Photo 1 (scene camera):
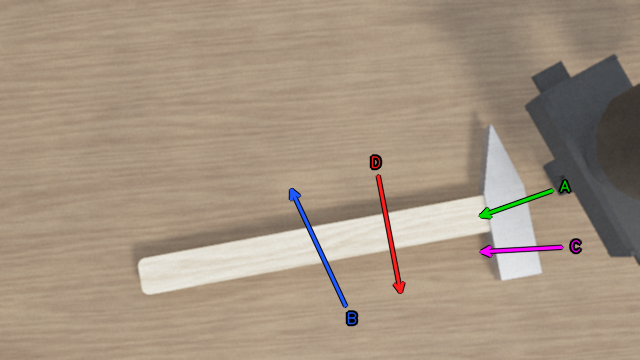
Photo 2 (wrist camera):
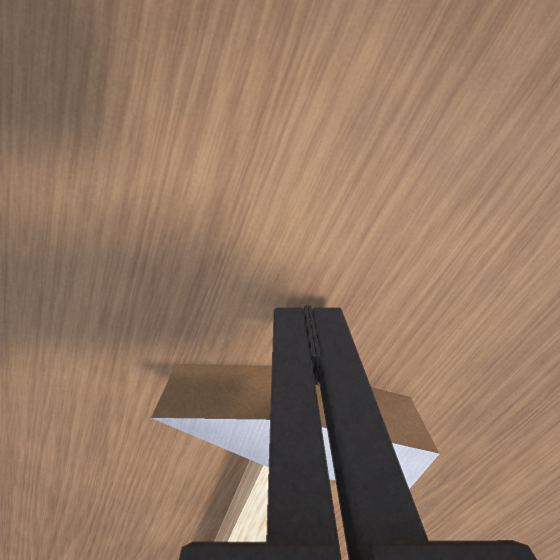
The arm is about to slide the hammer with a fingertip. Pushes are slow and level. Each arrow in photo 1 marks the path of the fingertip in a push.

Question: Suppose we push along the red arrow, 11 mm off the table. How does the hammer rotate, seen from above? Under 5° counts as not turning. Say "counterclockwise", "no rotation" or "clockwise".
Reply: counterclockwise
